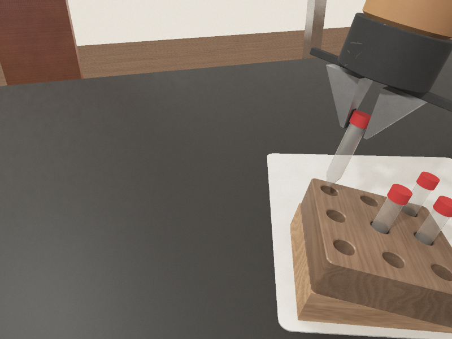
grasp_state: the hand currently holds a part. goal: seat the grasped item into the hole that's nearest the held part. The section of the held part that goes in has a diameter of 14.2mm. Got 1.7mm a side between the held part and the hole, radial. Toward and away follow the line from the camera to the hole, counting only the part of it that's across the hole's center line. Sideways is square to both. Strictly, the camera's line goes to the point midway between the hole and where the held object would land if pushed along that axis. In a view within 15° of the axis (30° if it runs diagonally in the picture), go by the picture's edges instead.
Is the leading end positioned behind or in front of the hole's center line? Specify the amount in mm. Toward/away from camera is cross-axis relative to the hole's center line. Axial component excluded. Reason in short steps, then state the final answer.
Leading end at (328, 185), hole at (329, 190)
Gap along the axis ≈ 10.2 mm
Pushed straight in, it lands at (324, 194)
Its miss has a component of 5.7 px toward the viewer
Scale that way ≈ 0.49 px/mm
Offset = 5.7 / 0.49 = 11.6 mm
Answer: In front, 11.6 mm
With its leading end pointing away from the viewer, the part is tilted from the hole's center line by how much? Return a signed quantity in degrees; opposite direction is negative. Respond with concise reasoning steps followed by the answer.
If it were straight, the part would be seen about 62° from end-on
It's seen about 67° from end-on
Its back end leans 67 - 62 = 5° away from the viewer, so its leading end points toward the viewer
Answer: -5
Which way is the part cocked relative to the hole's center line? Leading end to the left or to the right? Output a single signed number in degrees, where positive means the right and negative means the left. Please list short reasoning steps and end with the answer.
Leading end at (328, 185)
50 mm back along its center line: (351, 139)
If it were straight, that would be at (349, 140)
The difference has a component of 1.2 px to the right
At about 1.17 px/mm, that's 1.2 / 1.17 = 1.0 mm
Its back end leans asin(1.0 / 50) = 1° that way, so its leading end points to the left
Answer: -1
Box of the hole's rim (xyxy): [321, 184, 338, 195]
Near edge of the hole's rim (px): (327, 194)
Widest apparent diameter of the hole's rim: 18 px
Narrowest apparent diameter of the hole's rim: 8 px
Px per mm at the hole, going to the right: 1.0
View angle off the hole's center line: 62°
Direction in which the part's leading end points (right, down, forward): [-0.27, 0.85, 0.46]
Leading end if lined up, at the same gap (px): (333, 181)
